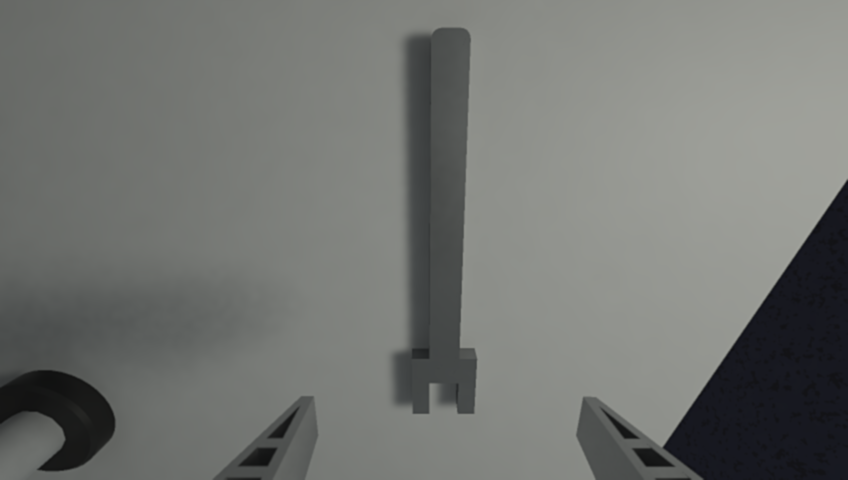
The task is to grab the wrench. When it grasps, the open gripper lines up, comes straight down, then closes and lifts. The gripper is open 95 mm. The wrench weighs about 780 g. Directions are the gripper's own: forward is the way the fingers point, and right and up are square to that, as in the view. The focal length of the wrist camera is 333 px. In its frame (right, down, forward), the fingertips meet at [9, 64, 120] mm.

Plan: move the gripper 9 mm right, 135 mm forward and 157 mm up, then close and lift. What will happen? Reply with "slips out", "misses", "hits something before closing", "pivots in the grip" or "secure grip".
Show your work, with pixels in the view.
Open fingertips: [374, 31] and [531, 33]
Their height above the table: 2 mm
Way in: clear.
The fingers overlap it by 11 mm from their tips.
Width at the pads: 22 mm
Once gripped, the pads press on it head-on.
Weight: about 780 g
Center of mass: [445, 268], 149 mm horizontally from the middle of where it's gripped
That's more twist than the pads can resist.
Answer: pivots in the grip

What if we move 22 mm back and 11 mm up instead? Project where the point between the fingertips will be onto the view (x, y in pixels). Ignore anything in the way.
[454, 445]

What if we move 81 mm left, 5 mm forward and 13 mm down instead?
[236, 434]

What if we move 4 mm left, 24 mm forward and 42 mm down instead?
[433, 445]

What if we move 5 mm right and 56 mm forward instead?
[449, 330]
